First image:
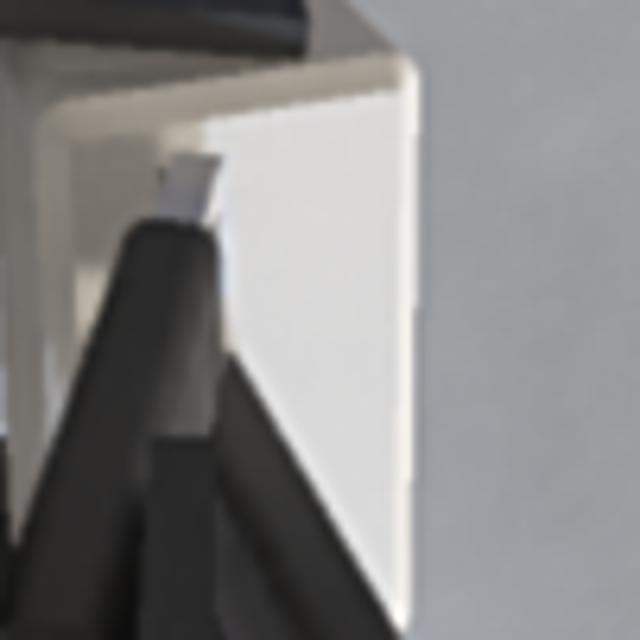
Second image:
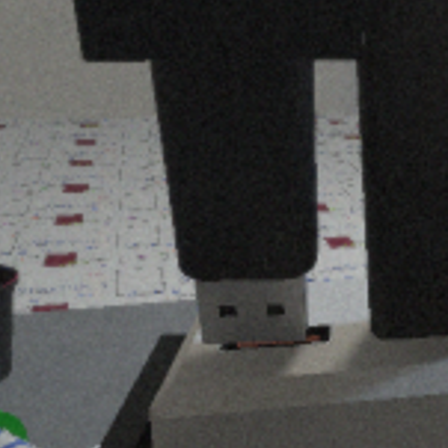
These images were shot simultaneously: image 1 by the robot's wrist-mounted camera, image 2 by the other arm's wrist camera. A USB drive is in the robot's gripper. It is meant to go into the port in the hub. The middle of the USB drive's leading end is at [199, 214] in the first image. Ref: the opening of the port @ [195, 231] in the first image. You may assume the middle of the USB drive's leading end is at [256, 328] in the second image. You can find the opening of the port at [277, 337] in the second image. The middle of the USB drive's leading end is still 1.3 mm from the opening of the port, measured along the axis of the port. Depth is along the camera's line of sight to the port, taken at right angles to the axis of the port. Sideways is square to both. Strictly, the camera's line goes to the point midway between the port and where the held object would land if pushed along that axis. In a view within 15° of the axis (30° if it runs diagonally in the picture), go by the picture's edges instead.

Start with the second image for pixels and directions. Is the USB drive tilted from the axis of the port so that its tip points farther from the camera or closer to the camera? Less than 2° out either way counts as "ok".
farther
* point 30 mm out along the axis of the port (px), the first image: [320, 434]
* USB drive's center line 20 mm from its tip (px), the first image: [156, 361]
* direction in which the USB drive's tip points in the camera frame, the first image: [0.16, -0.37, 0.92]
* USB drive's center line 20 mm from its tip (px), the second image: [246, 202]
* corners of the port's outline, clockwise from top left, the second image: [226, 333], [331, 324], [329, 342], [218, 351]
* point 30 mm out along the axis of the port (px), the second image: [261, 90]
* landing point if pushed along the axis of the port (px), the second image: [257, 339]
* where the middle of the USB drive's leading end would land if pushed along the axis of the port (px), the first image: [194, 206]
